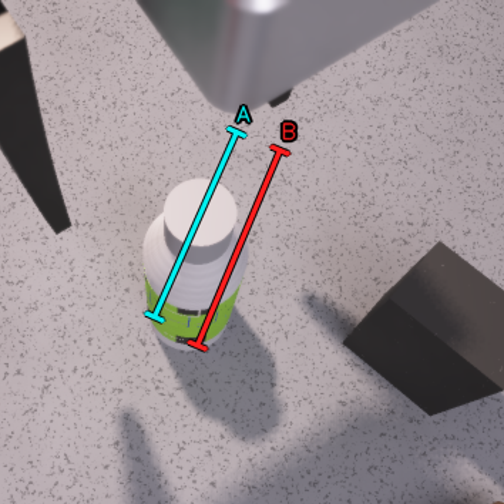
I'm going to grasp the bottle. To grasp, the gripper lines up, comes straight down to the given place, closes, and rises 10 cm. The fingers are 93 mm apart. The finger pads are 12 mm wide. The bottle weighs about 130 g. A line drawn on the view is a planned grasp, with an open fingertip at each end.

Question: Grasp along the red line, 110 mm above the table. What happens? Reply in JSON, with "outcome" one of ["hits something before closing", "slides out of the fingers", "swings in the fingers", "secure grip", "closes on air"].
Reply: {"outcome": "slides out of the fingers"}
